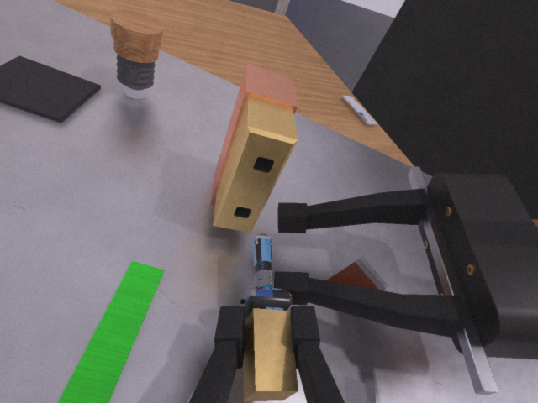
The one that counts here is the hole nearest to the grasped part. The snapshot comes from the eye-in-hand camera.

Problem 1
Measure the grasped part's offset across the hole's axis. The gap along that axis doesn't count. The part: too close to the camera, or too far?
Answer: Too far

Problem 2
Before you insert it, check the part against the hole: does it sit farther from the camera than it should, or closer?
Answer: Farther

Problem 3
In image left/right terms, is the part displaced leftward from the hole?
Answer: No

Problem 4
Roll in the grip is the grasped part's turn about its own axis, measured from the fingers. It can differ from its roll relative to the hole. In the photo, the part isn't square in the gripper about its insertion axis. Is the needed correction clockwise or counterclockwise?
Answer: Counterclockwise

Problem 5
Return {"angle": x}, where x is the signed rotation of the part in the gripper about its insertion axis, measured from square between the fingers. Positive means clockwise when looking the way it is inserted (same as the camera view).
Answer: {"angle": 17}

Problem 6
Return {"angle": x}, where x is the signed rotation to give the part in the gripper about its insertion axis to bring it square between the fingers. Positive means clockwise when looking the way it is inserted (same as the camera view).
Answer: {"angle": -17}

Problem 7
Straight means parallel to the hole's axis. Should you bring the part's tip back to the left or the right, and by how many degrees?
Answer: The right, 2°

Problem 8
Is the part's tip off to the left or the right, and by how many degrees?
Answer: The left, 2°

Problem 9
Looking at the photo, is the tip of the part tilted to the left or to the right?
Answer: To the left.
